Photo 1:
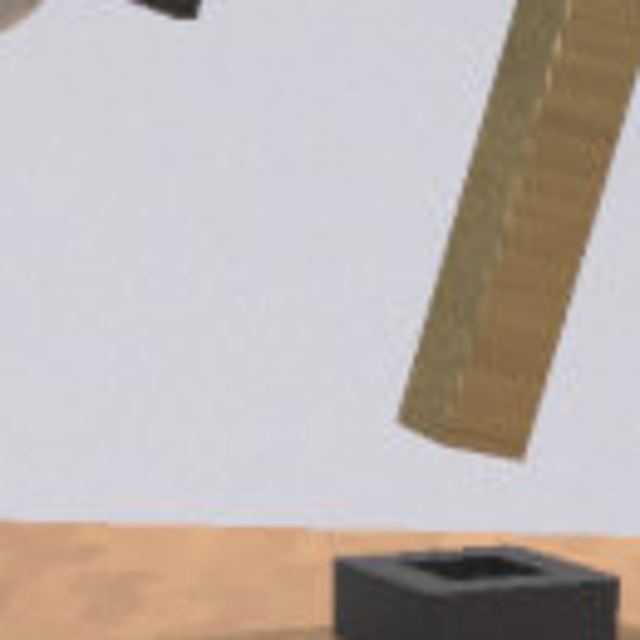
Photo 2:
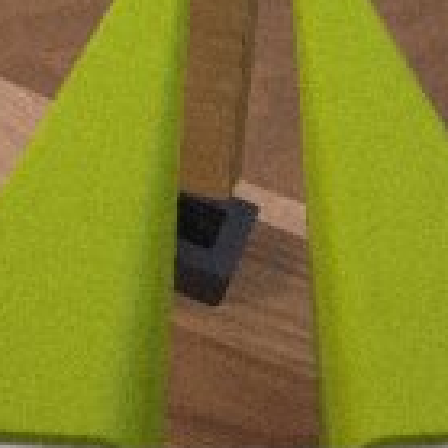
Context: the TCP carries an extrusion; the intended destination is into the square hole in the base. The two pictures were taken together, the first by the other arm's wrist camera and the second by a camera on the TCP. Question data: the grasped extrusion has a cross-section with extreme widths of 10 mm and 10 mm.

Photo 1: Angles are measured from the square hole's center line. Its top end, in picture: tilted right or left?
right

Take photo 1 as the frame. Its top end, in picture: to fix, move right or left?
left

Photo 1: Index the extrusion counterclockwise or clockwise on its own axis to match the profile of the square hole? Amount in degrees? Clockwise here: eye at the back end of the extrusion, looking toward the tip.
clockwise, 1°

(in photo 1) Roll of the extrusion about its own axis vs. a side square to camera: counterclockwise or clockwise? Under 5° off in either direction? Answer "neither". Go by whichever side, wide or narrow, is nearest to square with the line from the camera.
counterclockwise

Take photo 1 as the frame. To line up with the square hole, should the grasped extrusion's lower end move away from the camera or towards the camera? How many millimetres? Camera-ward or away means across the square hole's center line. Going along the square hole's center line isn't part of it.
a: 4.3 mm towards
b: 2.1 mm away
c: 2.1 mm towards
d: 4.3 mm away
c
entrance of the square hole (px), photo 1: (474, 567)
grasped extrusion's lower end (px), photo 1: (459, 442)
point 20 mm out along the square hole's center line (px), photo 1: (480, 366)
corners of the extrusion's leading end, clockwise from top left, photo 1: (392, 421), (476, 438), (526, 462), (440, 445)
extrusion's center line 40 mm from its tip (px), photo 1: (575, 42)
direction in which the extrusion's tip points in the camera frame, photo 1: [-0.25, 0.94, 0.23]
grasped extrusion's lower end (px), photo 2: (207, 180)
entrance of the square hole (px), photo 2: (190, 219)
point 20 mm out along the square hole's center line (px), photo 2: (220, 137)
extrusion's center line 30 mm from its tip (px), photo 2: (221, 22)
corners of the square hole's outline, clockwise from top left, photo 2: (170, 188), (228, 212), (211, 250), (150, 225)
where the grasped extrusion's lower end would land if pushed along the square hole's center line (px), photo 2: (189, 229)
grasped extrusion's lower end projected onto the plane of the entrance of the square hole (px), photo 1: (455, 563)

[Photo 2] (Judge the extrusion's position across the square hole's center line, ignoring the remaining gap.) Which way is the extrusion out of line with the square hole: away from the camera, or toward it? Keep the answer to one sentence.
It is out of line toward the camera.

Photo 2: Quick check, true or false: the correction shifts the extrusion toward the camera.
False
